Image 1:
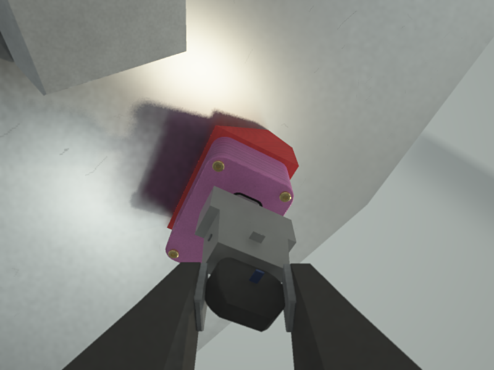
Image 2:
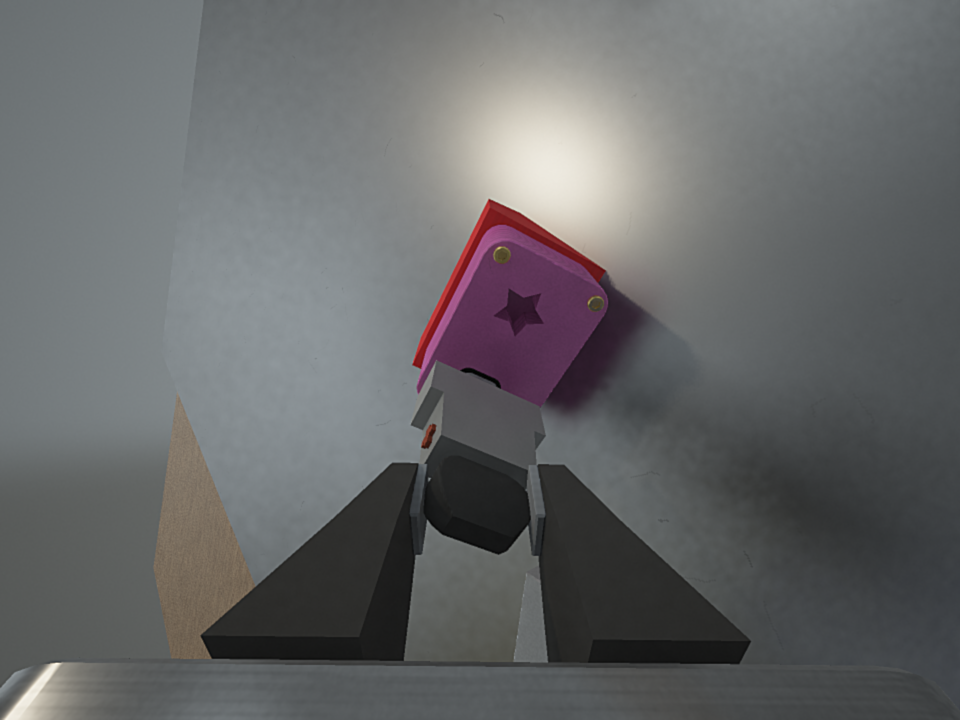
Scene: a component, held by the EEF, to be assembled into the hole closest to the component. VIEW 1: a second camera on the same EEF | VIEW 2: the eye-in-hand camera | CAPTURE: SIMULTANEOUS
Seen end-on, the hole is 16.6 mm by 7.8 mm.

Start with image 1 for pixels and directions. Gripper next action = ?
It's lined up and straight, so slide it straight in.

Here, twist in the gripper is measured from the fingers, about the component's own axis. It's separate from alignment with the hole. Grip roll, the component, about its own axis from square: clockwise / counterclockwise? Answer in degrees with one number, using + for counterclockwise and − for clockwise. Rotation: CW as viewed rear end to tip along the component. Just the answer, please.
-26.4
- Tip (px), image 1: (246,202)
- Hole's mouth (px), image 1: (246,203)
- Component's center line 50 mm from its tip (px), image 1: (245,273)
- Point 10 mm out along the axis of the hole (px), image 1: (246,214)
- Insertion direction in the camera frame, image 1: [0.00, -0.46, 0.89]
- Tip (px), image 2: (479,383)
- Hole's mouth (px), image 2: (478,382)
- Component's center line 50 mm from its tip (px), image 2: (477,477)
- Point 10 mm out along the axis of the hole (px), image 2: (478,396)
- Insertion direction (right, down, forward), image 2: [0.00, -0.45, 0.89]
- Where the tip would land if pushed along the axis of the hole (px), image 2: (479,383)
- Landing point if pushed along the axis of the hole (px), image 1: (246,202)
